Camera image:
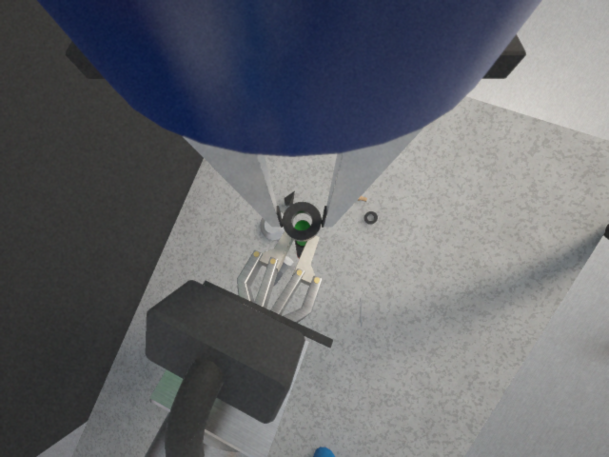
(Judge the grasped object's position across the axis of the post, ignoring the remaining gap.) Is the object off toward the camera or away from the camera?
away from the camera
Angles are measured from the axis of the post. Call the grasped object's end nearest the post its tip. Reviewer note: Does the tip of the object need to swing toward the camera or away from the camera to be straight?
The tip needs to swing 7.6° toward the camera.
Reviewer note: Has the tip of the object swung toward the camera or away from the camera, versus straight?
The tip has swung 7.6° away from the camera.
